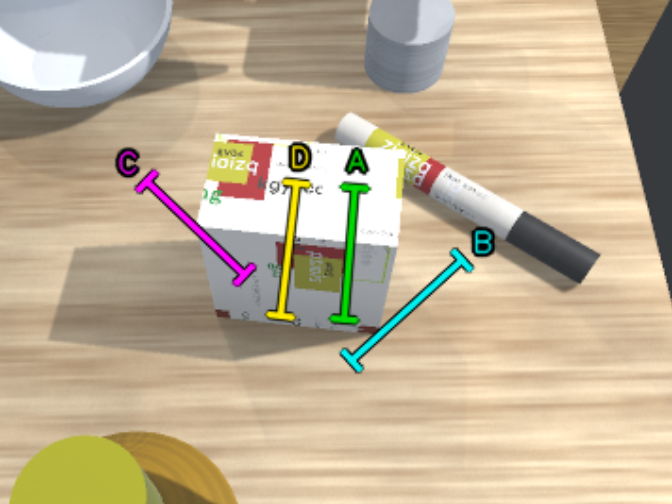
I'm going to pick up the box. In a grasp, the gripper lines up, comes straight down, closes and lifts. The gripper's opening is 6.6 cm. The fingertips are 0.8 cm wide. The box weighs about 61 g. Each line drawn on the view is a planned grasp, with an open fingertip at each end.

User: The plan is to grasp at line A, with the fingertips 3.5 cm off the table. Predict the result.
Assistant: It's held firmly, and lifts cleanly.
